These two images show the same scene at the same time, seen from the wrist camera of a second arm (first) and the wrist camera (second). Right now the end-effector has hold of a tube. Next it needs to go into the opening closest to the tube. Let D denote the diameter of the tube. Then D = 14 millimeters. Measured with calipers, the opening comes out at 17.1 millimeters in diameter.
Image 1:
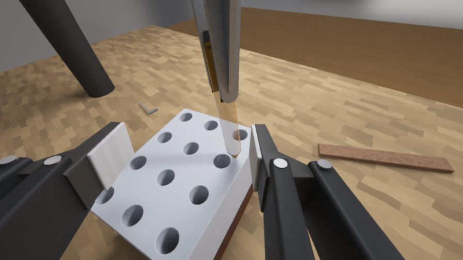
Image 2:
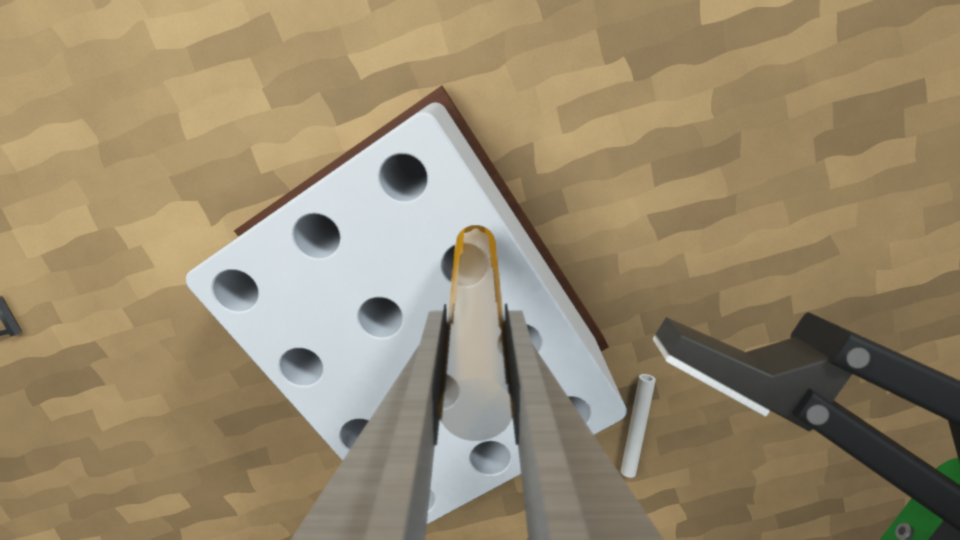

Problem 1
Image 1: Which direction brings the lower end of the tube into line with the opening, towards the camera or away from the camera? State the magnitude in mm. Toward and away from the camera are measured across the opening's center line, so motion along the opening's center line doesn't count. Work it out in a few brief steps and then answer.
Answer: Image 1: tip at [235, 157], opening at [221, 160]
Image 2: tip at [475, 233], opening at [464, 265]
Let g be the gap along the axis, d the offset away from image 1's camera, and s the offset to the right in image 1
s ≈ 13.7 mm
In image 1 it looks 0.8 mm out along the axis: 0.6 g + 0.8 d - 0.05 s = 0.8
In image 2 it looks 3.4 mm across the axis (right is positive): -0.96 d + 0.28 s = 3.4
Solving: g = 1.9 mm, d = 0.5 mm
=> Towards, 0.5 mm
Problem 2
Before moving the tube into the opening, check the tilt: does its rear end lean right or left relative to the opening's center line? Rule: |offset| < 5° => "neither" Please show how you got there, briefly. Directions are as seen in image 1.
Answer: Tip at [235, 157]
50 mm back along its center line: [228, 119]
If it were straight, that would be at [230, 118]
The difference has a component of 2.0 px left
At about 1.26 px/mm, that's 2.0 / 1.26 = 1.6 mm
Its rear end leans asin(1.6 / 50) = 2° that way, so its tip points right
=> neither
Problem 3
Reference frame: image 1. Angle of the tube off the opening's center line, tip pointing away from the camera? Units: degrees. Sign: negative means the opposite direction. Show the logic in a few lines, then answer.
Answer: If it were straight, the tube would be seen about 37° from end-on
It's seen about 37° from end-on
Its rear end leans 37 - 37 = 0°
=> 0
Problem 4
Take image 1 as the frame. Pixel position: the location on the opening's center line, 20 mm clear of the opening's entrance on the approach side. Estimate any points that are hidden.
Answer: [219, 147]
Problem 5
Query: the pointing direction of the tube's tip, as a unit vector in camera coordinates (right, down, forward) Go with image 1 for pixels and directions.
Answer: [0.12, 0.70, 0.71]
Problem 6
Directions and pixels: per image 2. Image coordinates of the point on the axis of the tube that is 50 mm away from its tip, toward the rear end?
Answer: [475, 287]
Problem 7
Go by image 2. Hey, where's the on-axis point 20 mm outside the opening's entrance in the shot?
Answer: [463, 284]
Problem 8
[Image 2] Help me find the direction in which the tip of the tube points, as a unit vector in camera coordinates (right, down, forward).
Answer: [-0.01, -0.36, 0.93]
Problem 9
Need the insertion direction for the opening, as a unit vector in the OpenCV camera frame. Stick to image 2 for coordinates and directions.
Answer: [-0.01, -0.33, 0.94]
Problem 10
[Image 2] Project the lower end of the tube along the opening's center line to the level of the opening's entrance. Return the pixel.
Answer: [475, 231]
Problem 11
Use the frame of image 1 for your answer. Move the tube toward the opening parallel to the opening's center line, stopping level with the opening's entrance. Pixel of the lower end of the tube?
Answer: [235, 158]
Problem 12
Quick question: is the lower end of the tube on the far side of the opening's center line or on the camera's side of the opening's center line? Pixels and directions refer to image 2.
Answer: Camera's side
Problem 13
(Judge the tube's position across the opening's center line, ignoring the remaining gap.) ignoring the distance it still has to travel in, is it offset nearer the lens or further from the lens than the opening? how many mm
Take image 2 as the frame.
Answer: nearer the lens, 13.2 mm
